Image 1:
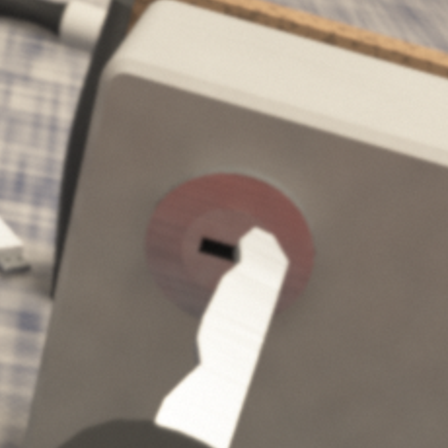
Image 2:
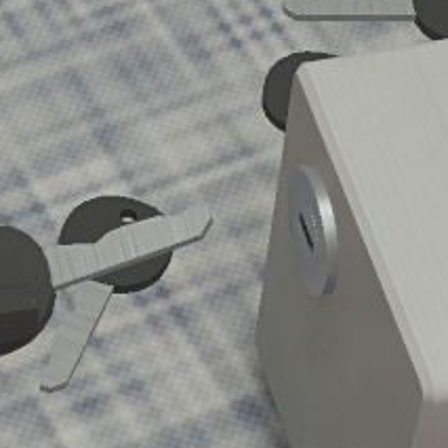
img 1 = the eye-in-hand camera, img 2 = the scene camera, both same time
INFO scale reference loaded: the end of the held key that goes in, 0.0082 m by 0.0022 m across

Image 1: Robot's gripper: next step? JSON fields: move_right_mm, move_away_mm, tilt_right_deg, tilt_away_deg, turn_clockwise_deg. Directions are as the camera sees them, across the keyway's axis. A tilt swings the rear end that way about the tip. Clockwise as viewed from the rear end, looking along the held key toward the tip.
{"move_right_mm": -3.8, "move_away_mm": 14.4, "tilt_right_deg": 4, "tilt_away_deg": -20, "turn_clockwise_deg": -10}

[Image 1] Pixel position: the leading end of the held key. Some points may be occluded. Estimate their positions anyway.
(260, 236)

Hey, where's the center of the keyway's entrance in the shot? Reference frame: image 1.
(228, 252)

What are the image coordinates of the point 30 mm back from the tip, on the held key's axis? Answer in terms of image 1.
(194, 422)

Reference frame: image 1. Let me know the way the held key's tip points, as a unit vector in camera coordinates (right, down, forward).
[0.30, -0.74, 0.61]

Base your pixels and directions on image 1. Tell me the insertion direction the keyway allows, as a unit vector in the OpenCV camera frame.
[0.18, -0.51, 0.84]

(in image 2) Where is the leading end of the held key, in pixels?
(210, 213)

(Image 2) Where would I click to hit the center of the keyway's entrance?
(306, 232)

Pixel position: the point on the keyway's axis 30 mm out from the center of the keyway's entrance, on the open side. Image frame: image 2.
(159, 257)

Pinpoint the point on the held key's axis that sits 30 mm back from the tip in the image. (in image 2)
(63, 265)

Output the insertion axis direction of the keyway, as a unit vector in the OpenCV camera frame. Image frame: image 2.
[0.98, -0.18, 0.12]

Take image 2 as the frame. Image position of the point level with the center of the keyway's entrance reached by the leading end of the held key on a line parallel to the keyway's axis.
(319, 194)

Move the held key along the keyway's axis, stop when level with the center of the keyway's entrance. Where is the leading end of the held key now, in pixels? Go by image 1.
(275, 171)

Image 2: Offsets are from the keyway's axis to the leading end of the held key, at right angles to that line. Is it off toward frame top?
Yes

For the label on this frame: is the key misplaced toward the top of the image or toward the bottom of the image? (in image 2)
Top
